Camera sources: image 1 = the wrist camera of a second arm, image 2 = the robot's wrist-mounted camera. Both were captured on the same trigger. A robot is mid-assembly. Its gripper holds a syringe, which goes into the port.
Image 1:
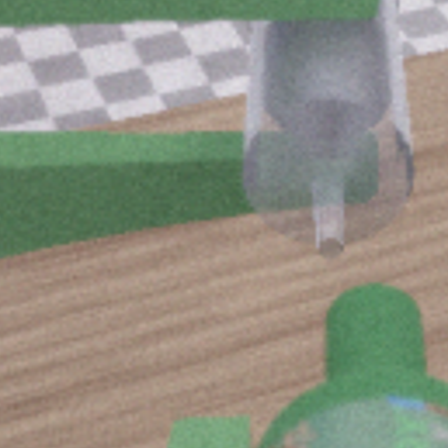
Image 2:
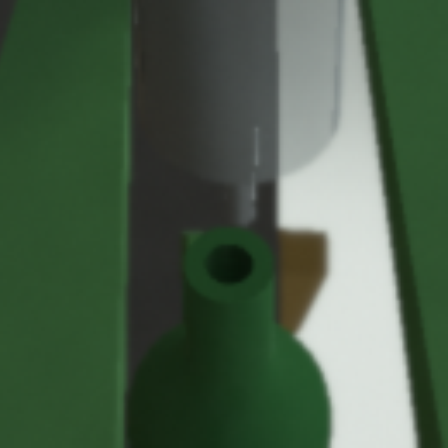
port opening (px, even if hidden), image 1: (373,323)
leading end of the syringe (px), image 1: (330,248)
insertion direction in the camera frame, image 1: [0.02, 0.52, -0.86]
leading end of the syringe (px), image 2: (239,215)
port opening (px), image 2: (229,263)
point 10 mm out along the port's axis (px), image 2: (229,200)
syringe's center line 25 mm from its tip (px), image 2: (240,34)
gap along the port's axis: 12.6 mm
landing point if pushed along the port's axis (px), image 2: (239,296)
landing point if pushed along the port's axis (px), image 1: (331,316)

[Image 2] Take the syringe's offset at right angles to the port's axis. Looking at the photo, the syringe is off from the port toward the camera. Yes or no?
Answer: Yes

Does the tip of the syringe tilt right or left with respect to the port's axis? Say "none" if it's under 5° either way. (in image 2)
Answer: none

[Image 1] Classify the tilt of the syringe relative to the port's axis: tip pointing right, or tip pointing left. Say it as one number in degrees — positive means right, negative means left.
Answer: 0.0
